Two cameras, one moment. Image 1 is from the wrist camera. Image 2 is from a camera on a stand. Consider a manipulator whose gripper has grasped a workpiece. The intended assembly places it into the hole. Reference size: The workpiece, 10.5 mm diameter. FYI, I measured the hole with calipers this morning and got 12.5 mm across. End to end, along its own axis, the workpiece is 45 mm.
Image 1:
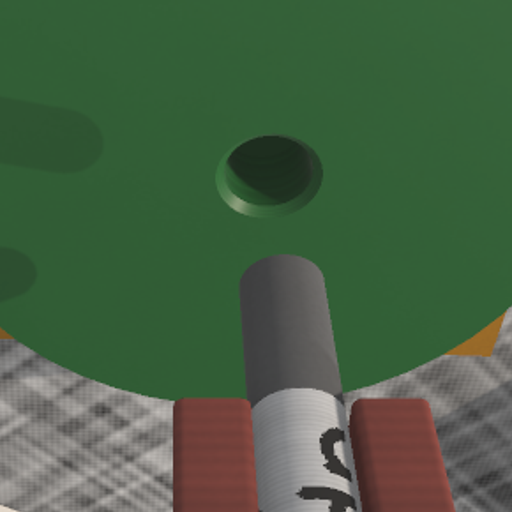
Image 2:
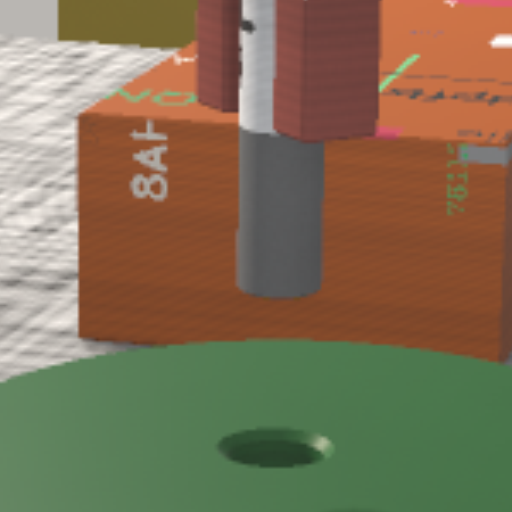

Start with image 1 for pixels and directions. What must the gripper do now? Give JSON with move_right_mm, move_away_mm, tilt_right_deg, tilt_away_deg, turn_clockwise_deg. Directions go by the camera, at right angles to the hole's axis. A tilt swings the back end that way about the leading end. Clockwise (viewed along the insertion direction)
{"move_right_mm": 0.0, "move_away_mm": -0.3, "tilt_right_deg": 0, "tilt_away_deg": 0, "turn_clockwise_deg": 0}
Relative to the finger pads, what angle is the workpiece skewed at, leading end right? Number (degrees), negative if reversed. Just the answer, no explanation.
0
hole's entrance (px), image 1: x=269, y=177
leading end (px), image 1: x=281, y=283
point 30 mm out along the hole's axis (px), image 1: x=287, y=335
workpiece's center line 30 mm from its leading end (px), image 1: x=305, y=492
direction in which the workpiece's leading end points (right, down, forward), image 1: [0.00, -0.62, 0.79]
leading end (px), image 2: x=279, y=288
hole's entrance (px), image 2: x=275, y=447
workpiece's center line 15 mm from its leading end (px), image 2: x=281, y=172
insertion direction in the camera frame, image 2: [-0.04, 0.96, 0.28]
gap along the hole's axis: 21.0 mm
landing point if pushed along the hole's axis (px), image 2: x=277, y=447
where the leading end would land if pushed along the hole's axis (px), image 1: x=269, y=178
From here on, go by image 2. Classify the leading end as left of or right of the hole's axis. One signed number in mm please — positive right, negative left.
0.2
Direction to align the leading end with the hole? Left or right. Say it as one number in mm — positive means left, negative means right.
0.2
